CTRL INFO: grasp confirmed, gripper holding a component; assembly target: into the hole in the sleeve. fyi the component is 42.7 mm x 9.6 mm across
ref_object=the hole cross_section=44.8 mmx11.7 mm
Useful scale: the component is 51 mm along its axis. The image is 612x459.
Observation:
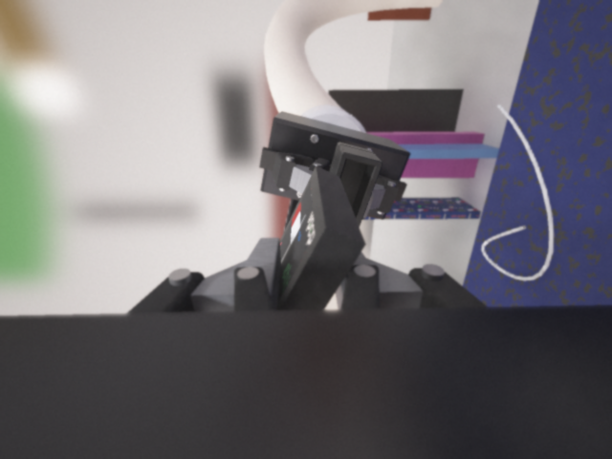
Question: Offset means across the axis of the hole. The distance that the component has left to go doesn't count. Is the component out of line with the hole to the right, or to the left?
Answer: left

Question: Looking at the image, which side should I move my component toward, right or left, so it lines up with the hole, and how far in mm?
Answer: Right, 17.0 mm

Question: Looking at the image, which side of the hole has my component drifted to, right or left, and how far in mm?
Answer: Left, 17.0 mm

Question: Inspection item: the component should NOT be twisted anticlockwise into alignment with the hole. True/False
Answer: False

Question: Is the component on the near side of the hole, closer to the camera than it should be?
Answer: Yes

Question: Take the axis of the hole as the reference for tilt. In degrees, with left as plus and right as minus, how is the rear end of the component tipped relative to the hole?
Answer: -2°

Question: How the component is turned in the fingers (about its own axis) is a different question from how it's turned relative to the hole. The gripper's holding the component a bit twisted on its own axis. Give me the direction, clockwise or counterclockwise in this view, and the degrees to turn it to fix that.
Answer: Counterclockwise, 26°

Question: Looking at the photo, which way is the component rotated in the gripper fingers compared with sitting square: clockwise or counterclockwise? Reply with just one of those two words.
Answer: clockwise
